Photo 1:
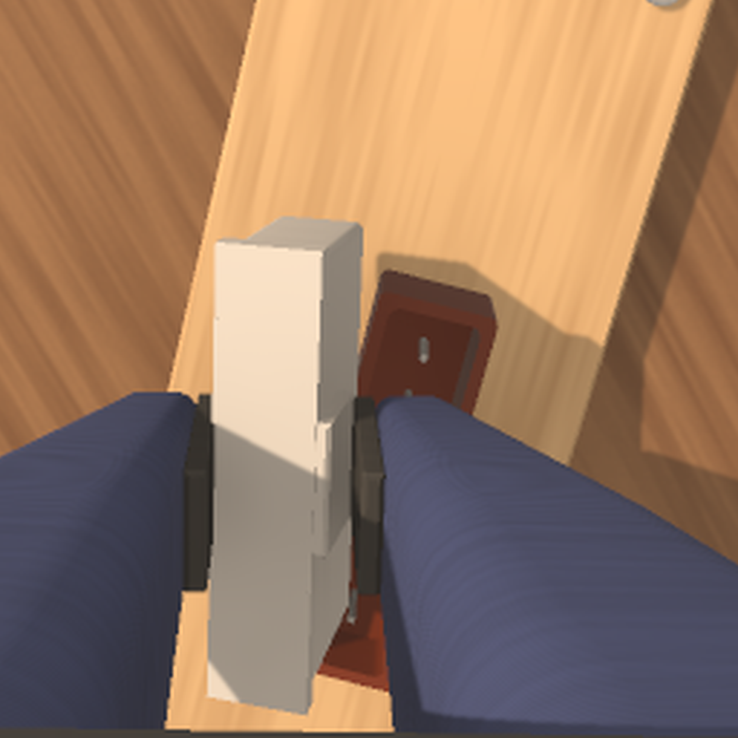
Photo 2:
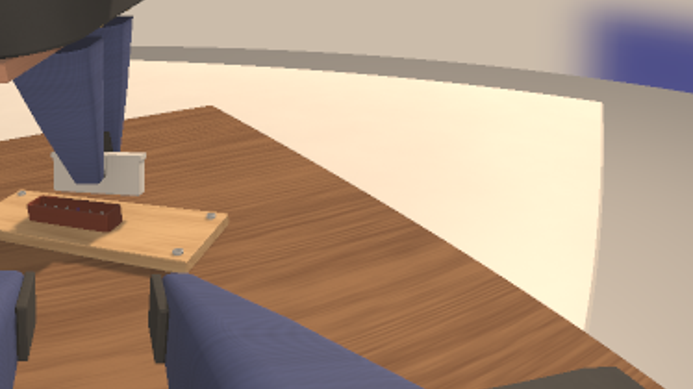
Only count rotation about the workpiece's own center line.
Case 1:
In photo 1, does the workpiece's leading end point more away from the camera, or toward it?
away
